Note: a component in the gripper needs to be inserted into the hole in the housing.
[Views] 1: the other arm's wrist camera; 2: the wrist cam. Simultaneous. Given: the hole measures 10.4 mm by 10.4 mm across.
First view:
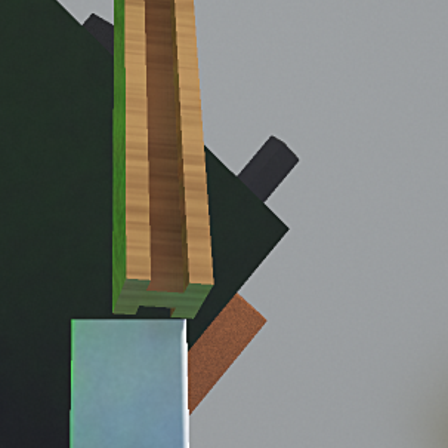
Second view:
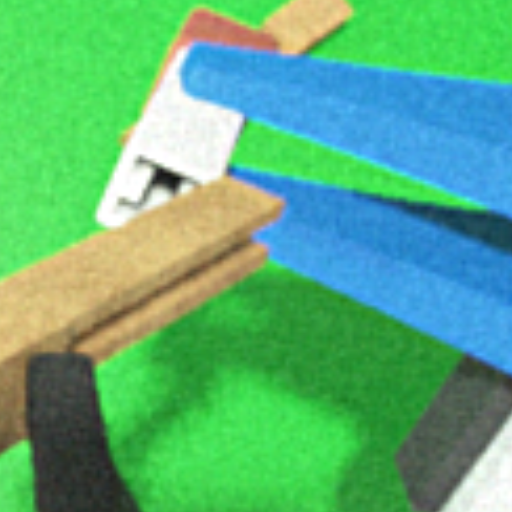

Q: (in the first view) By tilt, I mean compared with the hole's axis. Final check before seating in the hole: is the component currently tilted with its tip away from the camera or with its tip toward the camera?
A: It is tilted with its tip 21.0° toward the camera.
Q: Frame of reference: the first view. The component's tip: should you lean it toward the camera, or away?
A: away
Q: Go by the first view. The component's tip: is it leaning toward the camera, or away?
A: toward
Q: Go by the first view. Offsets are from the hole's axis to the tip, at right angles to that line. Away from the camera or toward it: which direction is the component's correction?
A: Away from the camera.
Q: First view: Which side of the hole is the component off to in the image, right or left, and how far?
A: Right, 4.0 mm
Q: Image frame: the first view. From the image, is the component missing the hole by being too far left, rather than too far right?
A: No
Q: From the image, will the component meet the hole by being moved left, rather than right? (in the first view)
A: Yes
